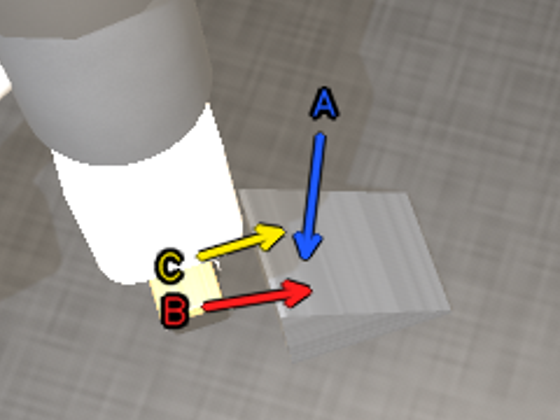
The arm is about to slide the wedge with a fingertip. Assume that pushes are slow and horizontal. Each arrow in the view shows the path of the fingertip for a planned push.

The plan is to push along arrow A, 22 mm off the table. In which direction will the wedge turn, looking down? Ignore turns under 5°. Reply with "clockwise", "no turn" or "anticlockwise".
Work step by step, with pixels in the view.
The push goes from [320, 136] to [305, 255].
In the view, it goes mostly down.
The center of mass is at [325, 268]. Projected to the push's height, it's at [324, 261].
The push's line passes left of the center of mass.
Pushing down, left of the center of mass, turns it counterclockwise.
Answer: anticlockwise
